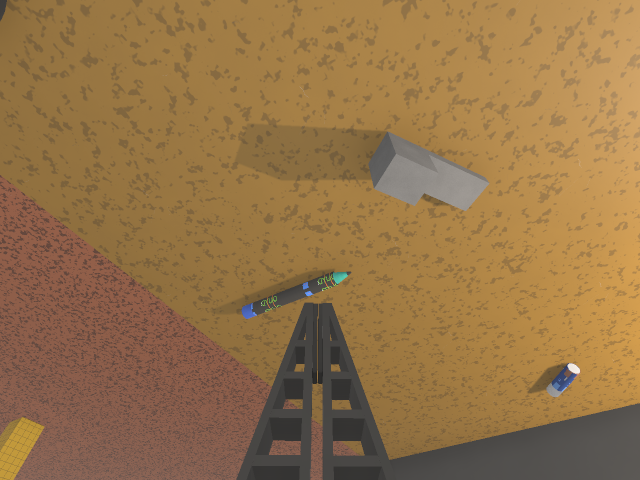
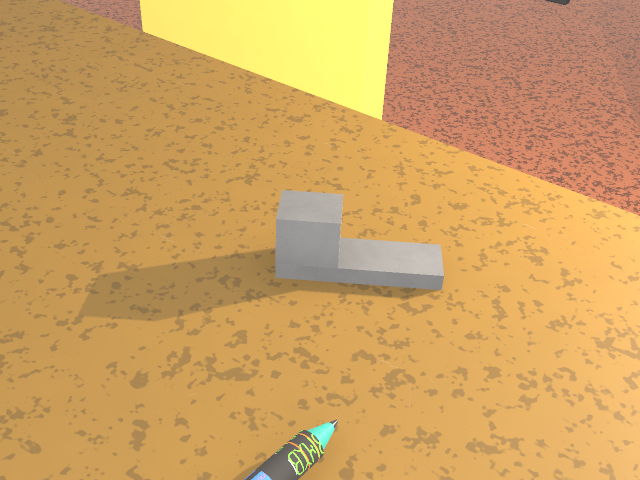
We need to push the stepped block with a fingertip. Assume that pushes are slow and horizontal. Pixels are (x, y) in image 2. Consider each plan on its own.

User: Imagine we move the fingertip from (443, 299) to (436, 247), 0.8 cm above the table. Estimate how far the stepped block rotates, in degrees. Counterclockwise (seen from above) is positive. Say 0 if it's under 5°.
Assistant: 25

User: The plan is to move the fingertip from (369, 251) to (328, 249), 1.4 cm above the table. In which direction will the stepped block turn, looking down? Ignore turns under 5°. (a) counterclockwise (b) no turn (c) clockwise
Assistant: b

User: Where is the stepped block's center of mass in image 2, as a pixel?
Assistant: (333, 244)

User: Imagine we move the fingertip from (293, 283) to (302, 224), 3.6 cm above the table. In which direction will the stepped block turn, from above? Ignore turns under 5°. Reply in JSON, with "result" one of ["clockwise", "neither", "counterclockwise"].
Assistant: {"result": "clockwise"}

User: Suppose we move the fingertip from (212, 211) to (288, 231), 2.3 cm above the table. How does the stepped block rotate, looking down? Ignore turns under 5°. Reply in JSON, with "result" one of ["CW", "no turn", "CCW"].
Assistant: {"result": "no turn"}

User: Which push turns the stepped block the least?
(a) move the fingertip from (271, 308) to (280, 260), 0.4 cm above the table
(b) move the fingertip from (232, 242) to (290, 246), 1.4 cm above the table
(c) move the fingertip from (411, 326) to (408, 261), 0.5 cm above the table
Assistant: (b)

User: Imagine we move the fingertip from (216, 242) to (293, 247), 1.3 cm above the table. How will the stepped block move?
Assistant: It slides along with almost no turn.

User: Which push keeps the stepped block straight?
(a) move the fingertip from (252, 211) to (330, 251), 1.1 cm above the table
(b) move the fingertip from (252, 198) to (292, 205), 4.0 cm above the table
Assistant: (b)
